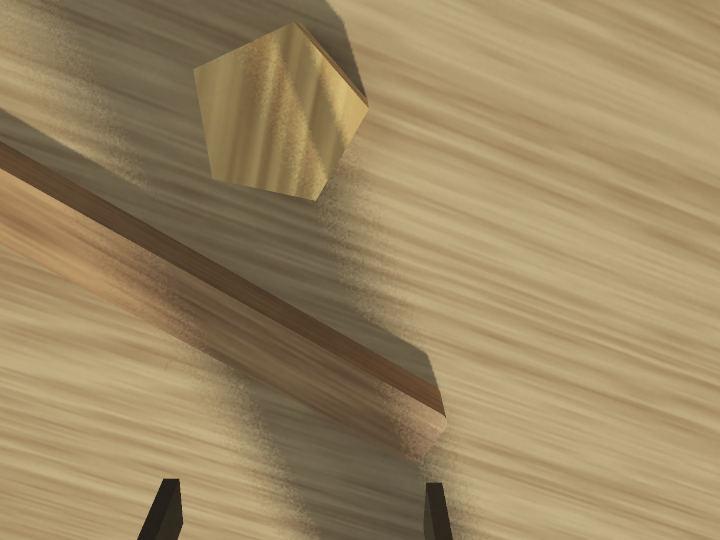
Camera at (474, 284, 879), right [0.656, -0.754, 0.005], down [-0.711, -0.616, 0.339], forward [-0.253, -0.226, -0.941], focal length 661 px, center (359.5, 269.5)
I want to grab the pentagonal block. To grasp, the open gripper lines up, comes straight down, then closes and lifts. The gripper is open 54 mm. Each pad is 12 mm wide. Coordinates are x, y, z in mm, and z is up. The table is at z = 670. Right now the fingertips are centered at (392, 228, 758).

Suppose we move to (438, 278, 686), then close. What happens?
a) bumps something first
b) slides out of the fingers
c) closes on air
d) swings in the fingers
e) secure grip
e

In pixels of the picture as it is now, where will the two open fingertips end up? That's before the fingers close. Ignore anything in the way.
(196, 144) and (382, 148)

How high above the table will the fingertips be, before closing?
16 mm
